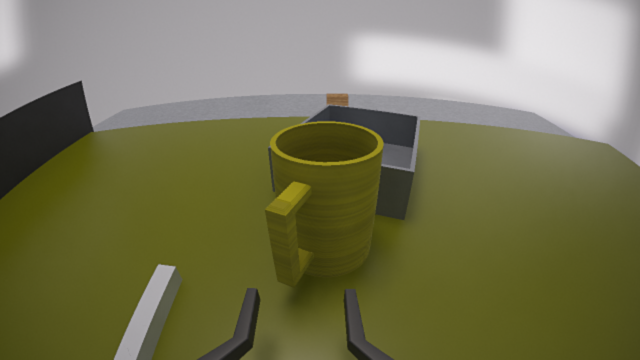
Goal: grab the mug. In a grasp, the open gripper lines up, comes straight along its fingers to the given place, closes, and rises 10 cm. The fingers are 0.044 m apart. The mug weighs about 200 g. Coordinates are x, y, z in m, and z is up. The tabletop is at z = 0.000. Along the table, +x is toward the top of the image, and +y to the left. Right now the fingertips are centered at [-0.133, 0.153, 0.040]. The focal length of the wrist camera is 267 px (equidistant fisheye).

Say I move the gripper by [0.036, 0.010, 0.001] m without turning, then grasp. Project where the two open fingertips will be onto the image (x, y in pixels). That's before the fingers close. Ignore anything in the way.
[252, 245] and [324, 246]

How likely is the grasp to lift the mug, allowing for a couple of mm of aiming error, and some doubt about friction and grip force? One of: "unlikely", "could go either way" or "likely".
likely
